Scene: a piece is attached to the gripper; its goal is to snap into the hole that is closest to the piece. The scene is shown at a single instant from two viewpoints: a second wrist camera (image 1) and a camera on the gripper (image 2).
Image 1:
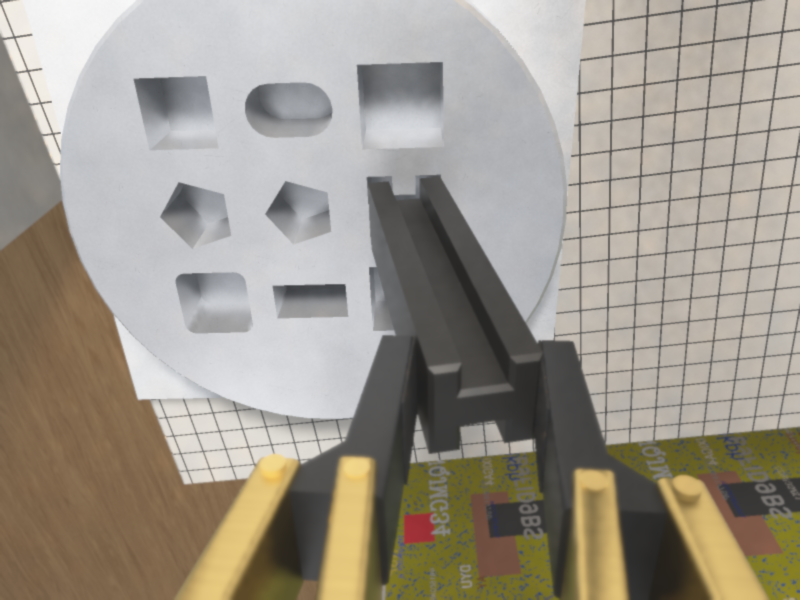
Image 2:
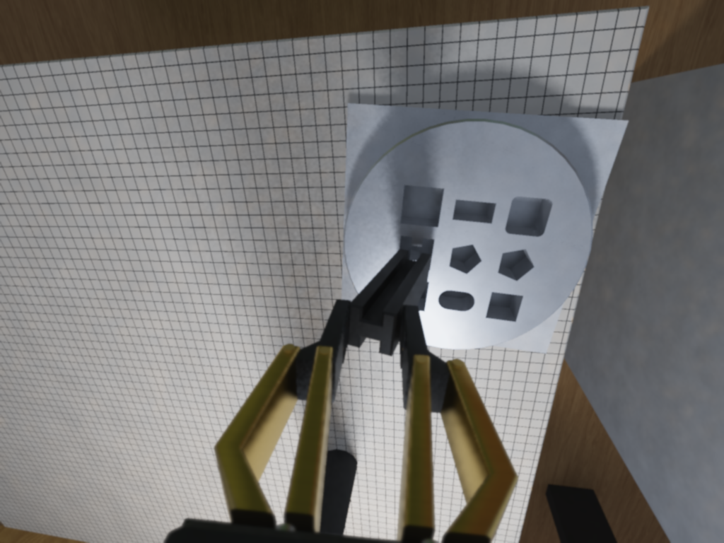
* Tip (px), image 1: (404, 212)
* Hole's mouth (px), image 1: (404, 210)
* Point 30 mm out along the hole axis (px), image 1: (404, 242)
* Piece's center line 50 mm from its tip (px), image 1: (432, 279)
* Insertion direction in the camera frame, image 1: [0.01, -0.50, 0.87]
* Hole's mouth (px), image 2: (415, 253)
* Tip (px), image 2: (413, 266)
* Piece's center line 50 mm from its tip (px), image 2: (398, 289)
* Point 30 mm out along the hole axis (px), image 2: (414, 266)
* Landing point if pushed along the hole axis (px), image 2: (414, 259)
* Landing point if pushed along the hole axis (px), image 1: (404, 196)
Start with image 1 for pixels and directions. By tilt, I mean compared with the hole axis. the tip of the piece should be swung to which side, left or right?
right
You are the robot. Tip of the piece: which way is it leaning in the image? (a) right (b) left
b
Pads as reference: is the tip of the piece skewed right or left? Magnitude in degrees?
Left, 16°
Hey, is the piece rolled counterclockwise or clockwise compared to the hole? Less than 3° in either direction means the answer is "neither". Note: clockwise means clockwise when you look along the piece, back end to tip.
neither
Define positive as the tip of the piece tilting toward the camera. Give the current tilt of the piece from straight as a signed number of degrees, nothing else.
2
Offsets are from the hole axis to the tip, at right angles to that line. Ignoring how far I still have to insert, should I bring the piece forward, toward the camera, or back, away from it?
I should bring it back.
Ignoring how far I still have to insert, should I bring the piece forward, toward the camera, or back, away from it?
I should bring it back.
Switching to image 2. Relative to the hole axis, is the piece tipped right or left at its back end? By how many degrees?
Left, 10°
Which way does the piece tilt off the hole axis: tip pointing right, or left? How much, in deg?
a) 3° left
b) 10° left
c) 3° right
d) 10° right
d
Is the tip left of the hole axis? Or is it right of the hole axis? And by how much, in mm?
Left, 0.3 mm
